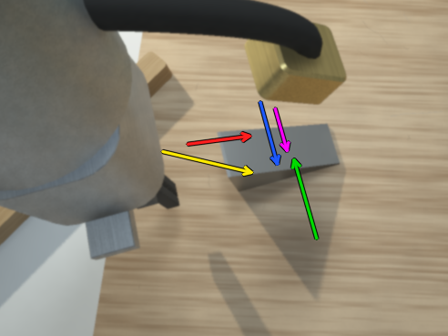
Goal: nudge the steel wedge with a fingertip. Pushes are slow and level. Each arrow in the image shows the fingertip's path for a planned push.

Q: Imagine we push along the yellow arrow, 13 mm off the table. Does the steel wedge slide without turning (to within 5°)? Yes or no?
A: No
